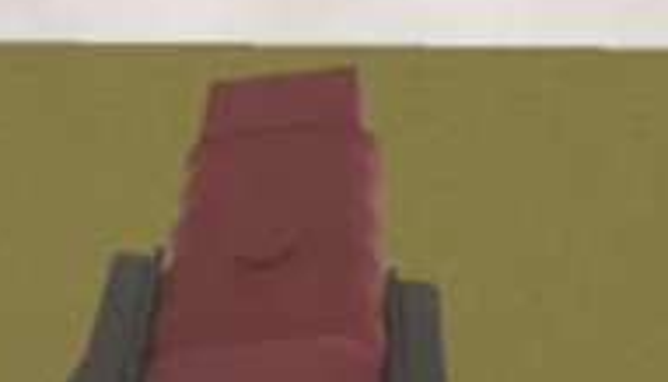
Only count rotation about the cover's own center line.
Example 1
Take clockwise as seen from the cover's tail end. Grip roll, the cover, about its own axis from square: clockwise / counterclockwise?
counterclockwise
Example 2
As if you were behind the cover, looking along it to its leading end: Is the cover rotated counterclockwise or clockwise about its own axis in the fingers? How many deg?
12 degrees counterclockwise
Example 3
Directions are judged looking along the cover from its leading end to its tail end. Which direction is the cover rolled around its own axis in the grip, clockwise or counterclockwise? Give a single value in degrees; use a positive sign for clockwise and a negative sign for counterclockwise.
12
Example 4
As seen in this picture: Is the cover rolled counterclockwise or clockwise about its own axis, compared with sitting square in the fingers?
counterclockwise
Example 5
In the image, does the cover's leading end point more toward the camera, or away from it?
away
